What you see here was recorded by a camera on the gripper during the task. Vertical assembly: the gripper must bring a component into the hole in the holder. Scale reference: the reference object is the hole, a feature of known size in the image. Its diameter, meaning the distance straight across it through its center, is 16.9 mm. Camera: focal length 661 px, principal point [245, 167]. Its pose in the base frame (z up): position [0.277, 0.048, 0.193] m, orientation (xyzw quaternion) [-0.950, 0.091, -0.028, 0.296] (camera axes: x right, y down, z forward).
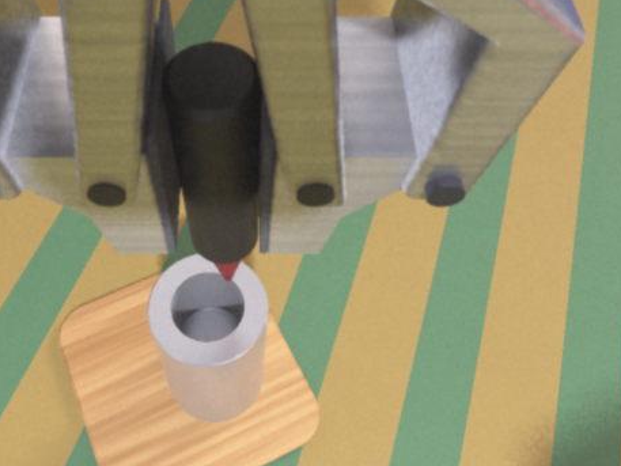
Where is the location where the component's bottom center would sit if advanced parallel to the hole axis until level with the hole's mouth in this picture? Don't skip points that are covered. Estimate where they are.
[230, 307]
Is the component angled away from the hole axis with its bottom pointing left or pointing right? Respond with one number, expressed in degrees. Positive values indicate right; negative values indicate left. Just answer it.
1
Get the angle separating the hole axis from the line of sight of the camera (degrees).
23°
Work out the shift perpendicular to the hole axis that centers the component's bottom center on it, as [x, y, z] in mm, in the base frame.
[-4.9, 1.3, 0.0]
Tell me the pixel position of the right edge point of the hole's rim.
[244, 302]
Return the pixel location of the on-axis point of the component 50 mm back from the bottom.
[217, 150]
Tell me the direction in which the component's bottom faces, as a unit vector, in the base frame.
[0.02, 0.08, -1.00]
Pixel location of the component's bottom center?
[228, 276]
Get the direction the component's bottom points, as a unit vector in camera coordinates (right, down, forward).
[0.01, 0.50, 0.87]
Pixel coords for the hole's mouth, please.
[207, 306]
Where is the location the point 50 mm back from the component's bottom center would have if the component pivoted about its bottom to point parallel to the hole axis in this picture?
[221, 127]
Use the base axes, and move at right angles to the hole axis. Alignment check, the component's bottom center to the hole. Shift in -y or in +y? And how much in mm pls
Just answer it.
+y, 1 mm
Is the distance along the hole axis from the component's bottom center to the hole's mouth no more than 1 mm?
no
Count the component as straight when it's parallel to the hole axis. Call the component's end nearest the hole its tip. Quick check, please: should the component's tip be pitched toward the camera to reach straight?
Yes
